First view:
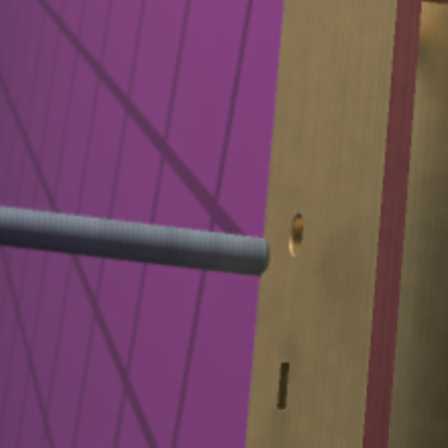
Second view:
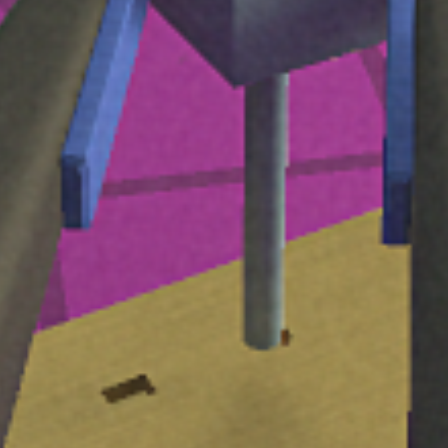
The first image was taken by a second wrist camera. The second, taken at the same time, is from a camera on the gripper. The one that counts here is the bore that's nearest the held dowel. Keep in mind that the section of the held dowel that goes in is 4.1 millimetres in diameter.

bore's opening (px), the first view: [296, 234]
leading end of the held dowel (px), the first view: [265, 258]
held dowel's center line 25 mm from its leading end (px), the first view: [30, 229]
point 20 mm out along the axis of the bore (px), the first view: [113, 212]
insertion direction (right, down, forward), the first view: [0.99, 0.12, 0.03]
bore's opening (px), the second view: [268, 336]
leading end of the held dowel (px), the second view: [261, 340]
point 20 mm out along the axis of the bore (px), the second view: [271, 183]
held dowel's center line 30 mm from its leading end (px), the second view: [266, 94]
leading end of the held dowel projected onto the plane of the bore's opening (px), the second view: [261, 371]
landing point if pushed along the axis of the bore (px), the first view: [305, 262]

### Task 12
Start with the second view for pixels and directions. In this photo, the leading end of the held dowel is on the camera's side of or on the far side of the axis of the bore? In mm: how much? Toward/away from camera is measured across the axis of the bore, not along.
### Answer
camera's side, 5 mm

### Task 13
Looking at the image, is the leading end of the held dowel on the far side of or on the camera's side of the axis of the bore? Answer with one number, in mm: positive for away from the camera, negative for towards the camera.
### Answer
-5

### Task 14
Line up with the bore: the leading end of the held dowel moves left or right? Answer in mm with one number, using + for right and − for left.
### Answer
1

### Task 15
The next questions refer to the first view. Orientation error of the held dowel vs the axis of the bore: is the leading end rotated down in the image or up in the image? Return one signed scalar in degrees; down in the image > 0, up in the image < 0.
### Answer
0

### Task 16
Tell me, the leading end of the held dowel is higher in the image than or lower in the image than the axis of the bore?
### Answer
lower

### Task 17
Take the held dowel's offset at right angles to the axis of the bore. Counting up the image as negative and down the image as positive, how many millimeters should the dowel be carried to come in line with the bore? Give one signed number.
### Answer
-3 mm
